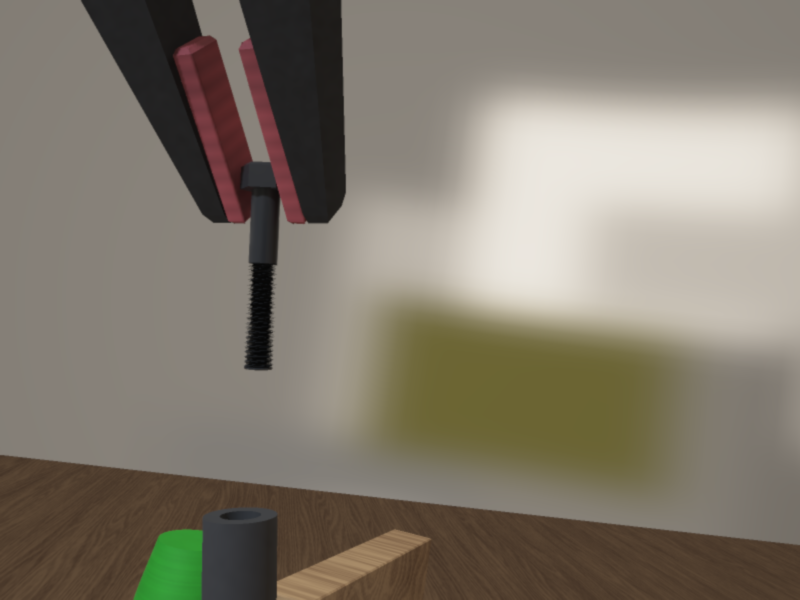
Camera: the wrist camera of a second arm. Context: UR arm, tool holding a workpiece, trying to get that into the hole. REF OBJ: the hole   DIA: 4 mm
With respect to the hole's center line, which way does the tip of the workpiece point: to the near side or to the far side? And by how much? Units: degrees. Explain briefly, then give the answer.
Tip at (258, 368)
20 mm back along its center line: (267, 170)
If it were straight, that would be at (260, 173)
The difference has a component of 3.9 px to the near side
At about 2.39 px/mm, that's 3.9 / 2.39 = 1.6 mm
Its rear end leans asin(1.6 / 20) = 5° that way, so its tip points to the far side
Answer: far side, 5°
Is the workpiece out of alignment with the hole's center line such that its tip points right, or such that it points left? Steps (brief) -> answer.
Tip at (258, 368)
20 mm back along its center line: (267, 170)
If it were straight, that would be at (260, 173)
The difference has a component of 6.5 px right
At about 10.0 px/mm, that's 6.5 / 10.0 = 0.6 mm
Its rear end leans asin(0.6 / 20) = 2° that way, so its tip points left
Answer: left
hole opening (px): (240, 515)
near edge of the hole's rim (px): (240, 520)
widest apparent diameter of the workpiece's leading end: 30 px
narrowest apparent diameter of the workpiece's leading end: 3 px
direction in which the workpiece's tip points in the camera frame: [-0.05, 1.00, 0.00]
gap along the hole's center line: 14.5 mm
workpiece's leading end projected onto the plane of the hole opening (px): (256, 514)
